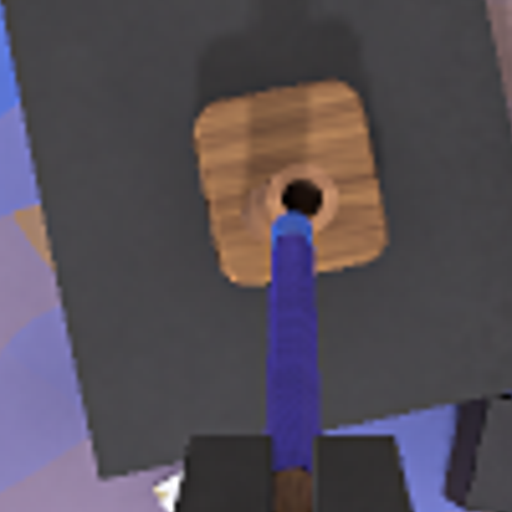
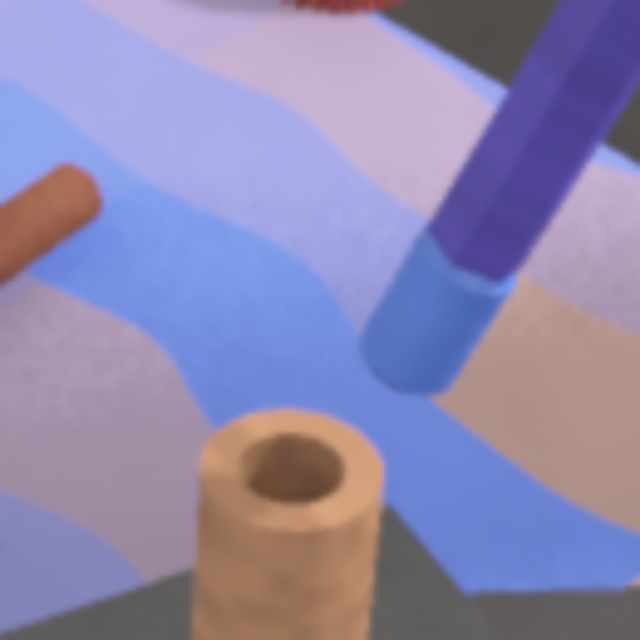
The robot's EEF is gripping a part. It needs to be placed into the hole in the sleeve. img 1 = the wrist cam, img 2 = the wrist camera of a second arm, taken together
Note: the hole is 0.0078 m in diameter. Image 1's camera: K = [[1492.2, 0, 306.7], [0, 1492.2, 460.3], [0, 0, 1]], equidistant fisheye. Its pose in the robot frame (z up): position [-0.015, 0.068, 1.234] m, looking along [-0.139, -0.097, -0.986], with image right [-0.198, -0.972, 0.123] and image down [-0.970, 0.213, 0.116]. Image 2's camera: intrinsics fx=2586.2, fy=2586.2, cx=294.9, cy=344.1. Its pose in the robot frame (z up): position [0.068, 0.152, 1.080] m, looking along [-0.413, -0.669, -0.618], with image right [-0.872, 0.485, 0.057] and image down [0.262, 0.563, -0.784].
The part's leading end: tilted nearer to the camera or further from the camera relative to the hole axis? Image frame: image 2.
nearer
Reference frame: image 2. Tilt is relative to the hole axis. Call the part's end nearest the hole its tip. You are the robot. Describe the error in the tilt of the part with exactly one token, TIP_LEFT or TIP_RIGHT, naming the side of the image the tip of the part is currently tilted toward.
TIP_LEFT
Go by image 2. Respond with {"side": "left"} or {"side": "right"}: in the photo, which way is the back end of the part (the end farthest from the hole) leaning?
{"side": "right"}
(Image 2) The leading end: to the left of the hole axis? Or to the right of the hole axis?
right
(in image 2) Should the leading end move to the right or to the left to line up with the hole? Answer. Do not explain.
left
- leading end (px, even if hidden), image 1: (292, 230)
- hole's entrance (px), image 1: (302, 198)
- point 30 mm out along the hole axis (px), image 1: (324, 188)
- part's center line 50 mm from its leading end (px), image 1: (292, 335)
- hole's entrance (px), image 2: (292, 468)
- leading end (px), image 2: (400, 368)
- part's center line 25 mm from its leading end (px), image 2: (570, 90)
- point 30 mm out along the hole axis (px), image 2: (318, 120)
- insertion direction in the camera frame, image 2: [-0.06, 0.78, 0.62]
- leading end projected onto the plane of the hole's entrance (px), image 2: (388, 482)
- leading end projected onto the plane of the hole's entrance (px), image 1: (285, 232)
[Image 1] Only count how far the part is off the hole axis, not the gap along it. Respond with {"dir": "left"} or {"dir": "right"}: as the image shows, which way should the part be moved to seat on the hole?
{"dir": "right"}
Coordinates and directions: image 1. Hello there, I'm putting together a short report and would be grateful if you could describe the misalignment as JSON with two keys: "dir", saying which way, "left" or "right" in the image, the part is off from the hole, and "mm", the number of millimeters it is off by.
{"dir": "left", "mm": 3.1}
